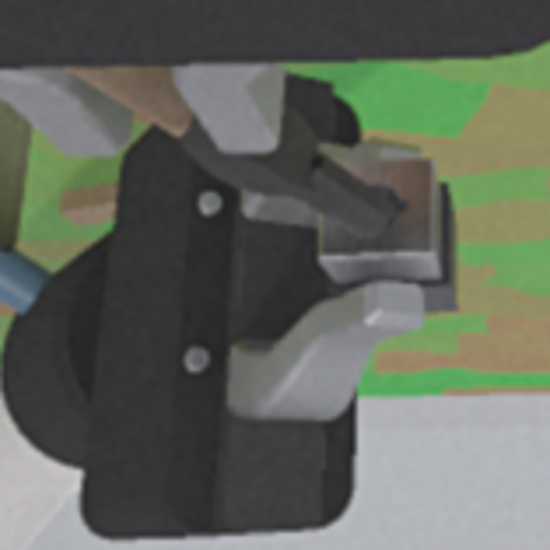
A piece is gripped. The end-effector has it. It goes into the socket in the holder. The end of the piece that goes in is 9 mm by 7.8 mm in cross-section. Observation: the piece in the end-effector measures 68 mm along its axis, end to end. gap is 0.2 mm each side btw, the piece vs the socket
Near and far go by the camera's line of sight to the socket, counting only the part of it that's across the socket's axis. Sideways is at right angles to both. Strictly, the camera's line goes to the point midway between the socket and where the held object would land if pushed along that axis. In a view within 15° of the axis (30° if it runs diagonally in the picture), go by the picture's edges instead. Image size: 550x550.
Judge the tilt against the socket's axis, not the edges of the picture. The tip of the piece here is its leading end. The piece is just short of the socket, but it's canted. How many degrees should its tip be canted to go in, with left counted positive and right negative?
+19°

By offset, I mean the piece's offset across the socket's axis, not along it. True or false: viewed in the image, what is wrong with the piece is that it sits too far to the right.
False

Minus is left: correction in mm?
1.5 mm

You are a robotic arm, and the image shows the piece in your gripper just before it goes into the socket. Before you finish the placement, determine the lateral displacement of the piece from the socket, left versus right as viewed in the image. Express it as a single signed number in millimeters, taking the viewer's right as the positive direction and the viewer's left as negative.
-1.5 mm

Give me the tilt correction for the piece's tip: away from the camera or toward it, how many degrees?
Away from the camera, 17°

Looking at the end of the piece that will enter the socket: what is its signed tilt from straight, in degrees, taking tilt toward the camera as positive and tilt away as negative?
17°

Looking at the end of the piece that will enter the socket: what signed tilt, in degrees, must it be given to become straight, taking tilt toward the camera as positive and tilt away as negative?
-17°

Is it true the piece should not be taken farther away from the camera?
No

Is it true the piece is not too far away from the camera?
Yes
